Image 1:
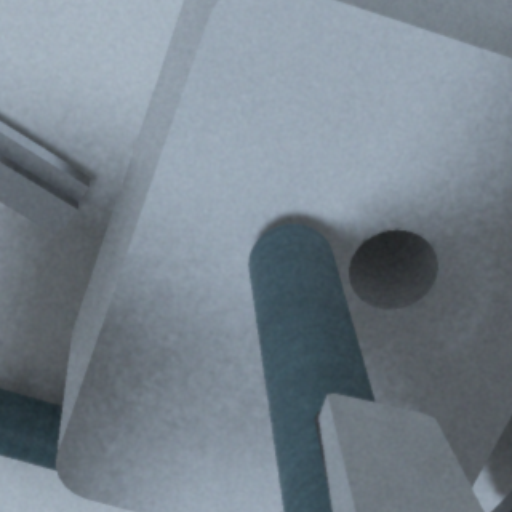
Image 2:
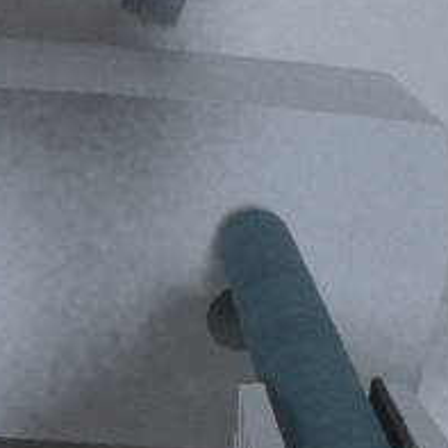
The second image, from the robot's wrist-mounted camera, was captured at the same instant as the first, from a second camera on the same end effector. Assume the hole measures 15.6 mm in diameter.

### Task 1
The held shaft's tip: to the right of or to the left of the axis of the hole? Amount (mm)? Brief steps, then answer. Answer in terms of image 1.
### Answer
Tip at (291, 263), hole at (394, 272)
Gap along the axis ≈ 6.0 mm
Pushed straight in, it lands at (288, 247)
Its miss has a component of 95.6 px left
Scale that way ≈ 5.86 px/mm
Offset = 95.6 / 5.86 = 16.3 mm
So: left, 16.3 mm
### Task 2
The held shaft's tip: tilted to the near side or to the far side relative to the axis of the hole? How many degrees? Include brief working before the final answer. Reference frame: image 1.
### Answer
If it were straight, the held shaft would be seen about 27° from end-on
It's seen about 26° from end-on
Its back end leans 27 - 26 = 1° to the near side, so its tip points to the far side
So: far side, 1 degree
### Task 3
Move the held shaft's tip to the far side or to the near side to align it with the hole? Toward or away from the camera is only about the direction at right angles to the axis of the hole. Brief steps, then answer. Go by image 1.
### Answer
Image 1: tip at (291, 263), hole at (394, 272)
Image 2: tip at (255, 244), hole at (244, 320)
Let g be the gap along the axis, d the offset away from image 1's camera, and s the offset to the right in image 1
s ≈ -16.3 mm
In image 1 it looks -7.1 mm out along the axis: 0.48 g + 0.88 d + 0.07 s = -7.1
In image 2 it looks 5.9 mm across the axis (right is positive): -0.97 d + 0.24 s = 5.9
Solving: g = 6.1 mm, d = -10.1 mm
So: far side
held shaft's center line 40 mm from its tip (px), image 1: (317, 385)
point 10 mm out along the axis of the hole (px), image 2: (250, 342)
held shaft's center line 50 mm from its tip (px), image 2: (303, 369)
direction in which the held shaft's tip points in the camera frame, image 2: [0.00, -0.47, 0.88]
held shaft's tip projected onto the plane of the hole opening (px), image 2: (251, 233)
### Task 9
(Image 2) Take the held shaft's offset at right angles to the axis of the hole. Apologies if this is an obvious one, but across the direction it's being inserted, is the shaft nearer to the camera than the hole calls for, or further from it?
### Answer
nearer
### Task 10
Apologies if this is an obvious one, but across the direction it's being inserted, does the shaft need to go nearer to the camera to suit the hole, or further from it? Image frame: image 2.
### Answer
further
